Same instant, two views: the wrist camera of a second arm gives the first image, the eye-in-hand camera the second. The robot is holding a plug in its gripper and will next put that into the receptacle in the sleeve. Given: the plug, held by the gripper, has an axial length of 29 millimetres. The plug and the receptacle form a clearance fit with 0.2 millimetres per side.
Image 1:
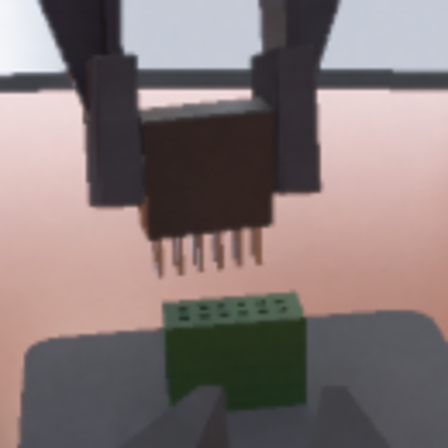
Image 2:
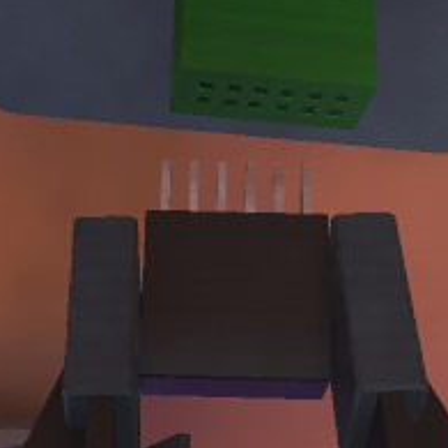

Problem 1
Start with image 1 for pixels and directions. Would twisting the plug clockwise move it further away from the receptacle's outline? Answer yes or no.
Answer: No

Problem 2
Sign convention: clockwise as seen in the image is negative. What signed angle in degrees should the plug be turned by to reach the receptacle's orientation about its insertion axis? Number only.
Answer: -8

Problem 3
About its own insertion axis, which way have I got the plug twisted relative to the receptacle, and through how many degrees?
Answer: Counterclockwise, through 8 degrees.

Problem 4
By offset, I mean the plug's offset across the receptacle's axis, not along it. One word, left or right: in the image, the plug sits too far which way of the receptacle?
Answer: left

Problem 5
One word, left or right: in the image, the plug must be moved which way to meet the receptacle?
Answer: right

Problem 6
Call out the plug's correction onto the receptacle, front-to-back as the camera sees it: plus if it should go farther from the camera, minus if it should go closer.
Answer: +2 mm

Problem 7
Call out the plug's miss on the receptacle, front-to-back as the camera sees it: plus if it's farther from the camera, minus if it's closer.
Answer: -2 mm

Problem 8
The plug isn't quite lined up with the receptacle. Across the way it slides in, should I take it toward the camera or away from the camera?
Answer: away
